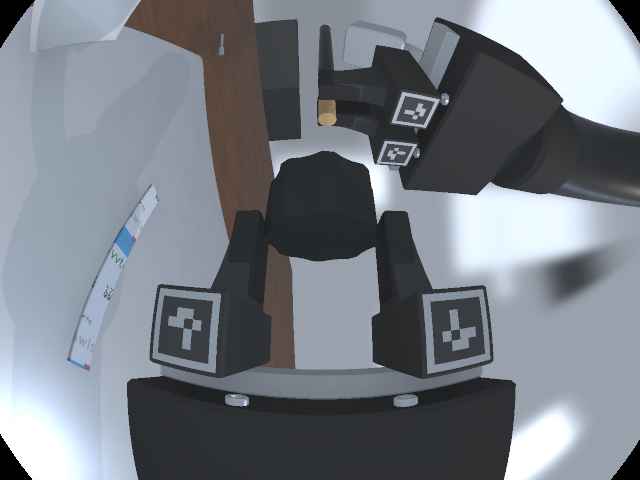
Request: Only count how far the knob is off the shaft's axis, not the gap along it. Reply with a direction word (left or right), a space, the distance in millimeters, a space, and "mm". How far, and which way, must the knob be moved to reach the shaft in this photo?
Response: right 2 mm
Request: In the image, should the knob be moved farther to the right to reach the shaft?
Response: Yes
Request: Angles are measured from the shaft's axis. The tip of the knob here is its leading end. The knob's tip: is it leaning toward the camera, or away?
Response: away
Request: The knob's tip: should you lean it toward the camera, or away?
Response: toward
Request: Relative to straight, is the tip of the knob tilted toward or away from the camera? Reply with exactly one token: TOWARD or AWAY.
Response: AWAY
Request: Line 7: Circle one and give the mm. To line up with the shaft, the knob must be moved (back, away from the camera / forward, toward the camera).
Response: Forward, toward the camera, 5 mm
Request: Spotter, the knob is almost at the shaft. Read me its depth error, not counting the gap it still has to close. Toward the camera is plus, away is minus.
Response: -5 mm
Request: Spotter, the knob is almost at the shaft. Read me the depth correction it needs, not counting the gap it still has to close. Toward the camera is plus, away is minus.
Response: +5 mm
